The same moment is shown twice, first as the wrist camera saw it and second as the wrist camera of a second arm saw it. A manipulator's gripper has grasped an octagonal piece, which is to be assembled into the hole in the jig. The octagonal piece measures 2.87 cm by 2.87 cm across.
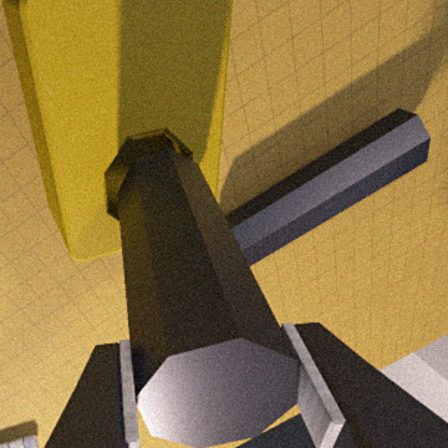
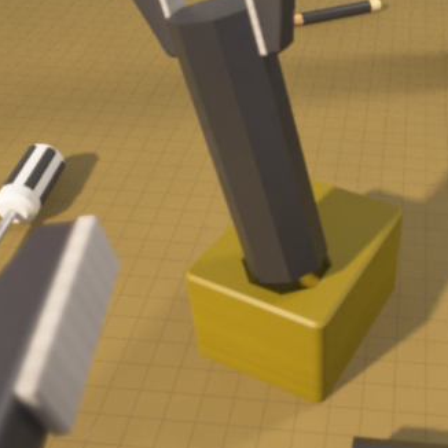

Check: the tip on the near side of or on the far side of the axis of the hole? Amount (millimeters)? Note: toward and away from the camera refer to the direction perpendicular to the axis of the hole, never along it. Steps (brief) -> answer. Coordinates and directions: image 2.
Image 2: tip at (288, 259), hole at (286, 262)
Image 1: tip at (160, 195), hole at (149, 183)
Let g be the gap along the axis, d the offset away from image 2's camera, and s the offset to the right in image 2
s ≈ 0.6 mm
In image 2 it looks 1.0 mm out along the axis: 0.73 g + 0.68 d = 1.0
In image 1 it looks 5.8 mm out along the axis: 0.49 g - 0.86 d + 0.11 s = 5.8
Solving: g = 5.0 mm, d = -3.8 mm
=> 3.8 mm to the near side
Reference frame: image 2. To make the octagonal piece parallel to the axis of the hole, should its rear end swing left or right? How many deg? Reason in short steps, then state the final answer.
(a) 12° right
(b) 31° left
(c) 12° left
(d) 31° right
Tip at (288, 259)
50 mm back along its center line: (253, 141)
If it were straight, that would be at (284, 149)
The difference has a component of 30.7 px left
At about 2.98 px/mm, that's 30.7 / 2.98 = 10.3 mm
Its rear end leans asin(10.3 / 50) = 12° that way, so its tip points right
=> a
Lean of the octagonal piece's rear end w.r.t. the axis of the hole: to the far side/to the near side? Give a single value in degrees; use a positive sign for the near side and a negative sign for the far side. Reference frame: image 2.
-10
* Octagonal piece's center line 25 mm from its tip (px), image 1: (169, 228)
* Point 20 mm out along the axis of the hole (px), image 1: (170, 206)
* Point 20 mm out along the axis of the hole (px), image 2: (285, 222)
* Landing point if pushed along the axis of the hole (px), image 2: (288, 269)
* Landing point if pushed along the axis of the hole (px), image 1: (155, 190)
